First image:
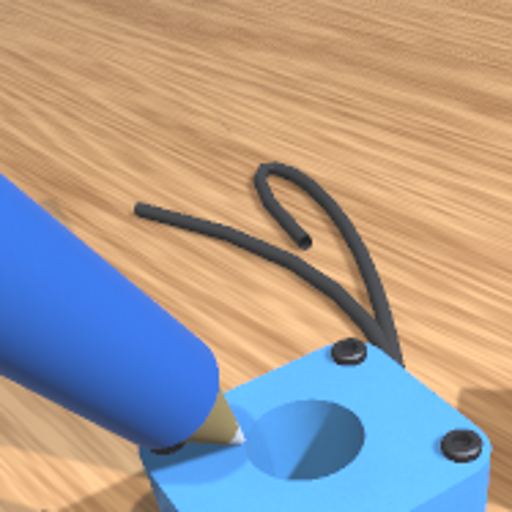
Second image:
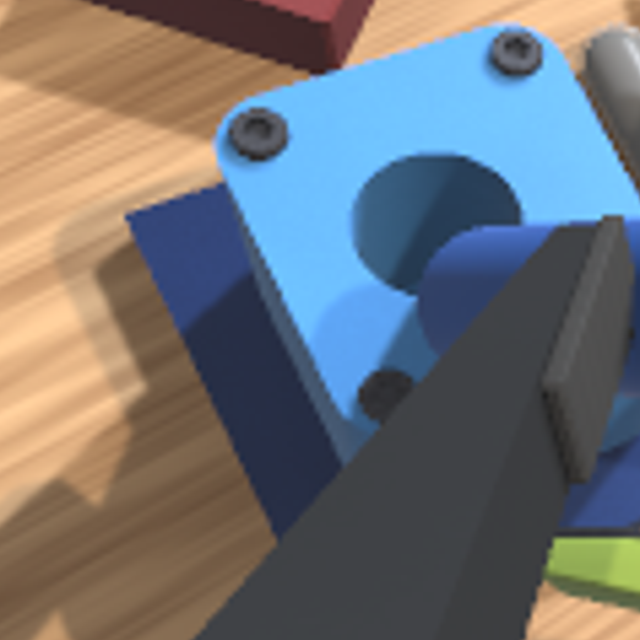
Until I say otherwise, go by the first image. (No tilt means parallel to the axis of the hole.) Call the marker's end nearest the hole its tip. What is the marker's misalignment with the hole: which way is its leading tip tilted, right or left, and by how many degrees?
Right, 21 degrees
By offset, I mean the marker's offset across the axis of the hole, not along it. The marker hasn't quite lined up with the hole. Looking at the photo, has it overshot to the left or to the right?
It has overshot to the left.
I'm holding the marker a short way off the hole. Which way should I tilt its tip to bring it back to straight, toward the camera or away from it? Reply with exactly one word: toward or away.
toward
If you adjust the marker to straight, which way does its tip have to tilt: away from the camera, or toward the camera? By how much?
Toward the camera, 24 degrees
